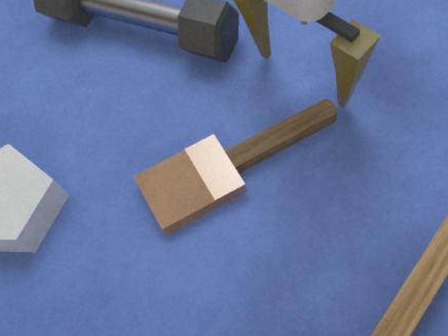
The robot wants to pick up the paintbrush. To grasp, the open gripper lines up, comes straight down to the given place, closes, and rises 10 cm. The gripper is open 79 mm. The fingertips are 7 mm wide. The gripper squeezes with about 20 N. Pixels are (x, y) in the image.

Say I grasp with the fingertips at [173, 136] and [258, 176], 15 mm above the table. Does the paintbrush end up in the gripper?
No.
